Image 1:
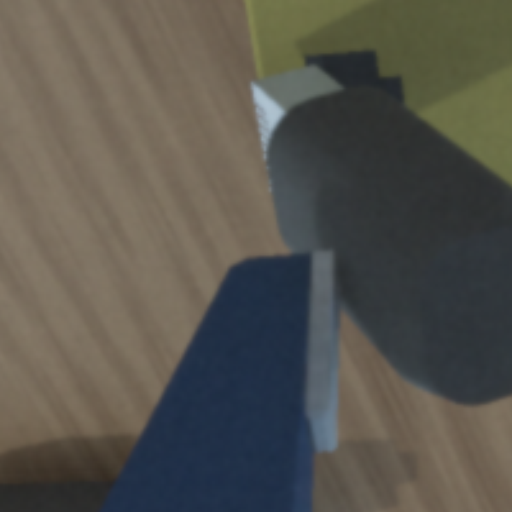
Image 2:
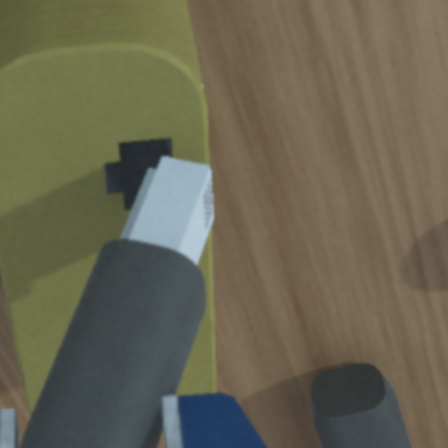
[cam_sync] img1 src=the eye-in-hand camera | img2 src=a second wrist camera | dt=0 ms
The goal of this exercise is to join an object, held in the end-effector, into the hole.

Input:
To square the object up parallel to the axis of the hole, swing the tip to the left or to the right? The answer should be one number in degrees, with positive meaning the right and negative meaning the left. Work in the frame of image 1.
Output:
+20
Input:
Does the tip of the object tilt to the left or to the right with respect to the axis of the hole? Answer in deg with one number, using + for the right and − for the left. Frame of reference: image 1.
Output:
-20
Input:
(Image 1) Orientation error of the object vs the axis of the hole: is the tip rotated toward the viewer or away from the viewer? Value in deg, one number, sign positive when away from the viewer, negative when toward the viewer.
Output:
+18
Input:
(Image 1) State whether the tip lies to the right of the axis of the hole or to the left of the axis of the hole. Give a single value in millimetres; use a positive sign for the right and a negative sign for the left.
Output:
-5.3
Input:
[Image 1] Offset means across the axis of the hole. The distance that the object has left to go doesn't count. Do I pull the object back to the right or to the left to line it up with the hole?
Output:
right
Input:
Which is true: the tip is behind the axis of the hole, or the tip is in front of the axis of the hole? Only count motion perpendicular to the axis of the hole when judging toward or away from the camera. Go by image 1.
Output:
Behind
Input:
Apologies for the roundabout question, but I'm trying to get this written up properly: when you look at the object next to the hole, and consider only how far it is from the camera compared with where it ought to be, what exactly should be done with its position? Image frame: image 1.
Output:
Move it closer to the camera
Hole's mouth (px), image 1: [347, 104]
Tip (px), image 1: [291, 127]
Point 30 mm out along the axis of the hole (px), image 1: [335, 296]
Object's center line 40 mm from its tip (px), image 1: [447, 271]
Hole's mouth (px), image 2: [147, 174]
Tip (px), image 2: [189, 186]
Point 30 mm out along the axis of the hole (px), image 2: [166, 333]
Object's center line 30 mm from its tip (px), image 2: [117, 374]
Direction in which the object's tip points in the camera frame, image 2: [0.36, -0.78, 0.52]
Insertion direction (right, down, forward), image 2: [0.00, -0.64, 0.77]
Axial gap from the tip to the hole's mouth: 3.3 mm
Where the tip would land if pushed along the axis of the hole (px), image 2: [186, 171]
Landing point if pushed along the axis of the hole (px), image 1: [293, 108]
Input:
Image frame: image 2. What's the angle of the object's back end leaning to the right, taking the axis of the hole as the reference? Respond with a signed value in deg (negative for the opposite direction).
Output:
-24
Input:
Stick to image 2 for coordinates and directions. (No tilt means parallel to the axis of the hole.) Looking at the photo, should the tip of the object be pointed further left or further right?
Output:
It should be pointed further left.
